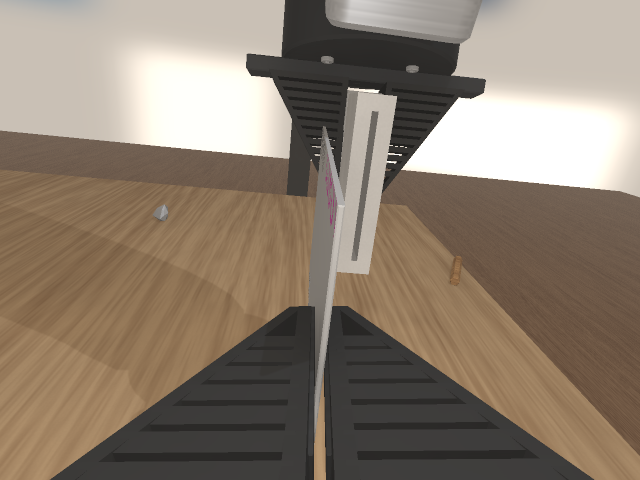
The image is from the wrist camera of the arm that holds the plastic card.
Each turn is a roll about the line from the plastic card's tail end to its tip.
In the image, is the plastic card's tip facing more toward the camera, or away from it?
Away
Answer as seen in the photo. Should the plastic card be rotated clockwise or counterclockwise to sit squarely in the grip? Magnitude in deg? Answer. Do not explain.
6° counterclockwise
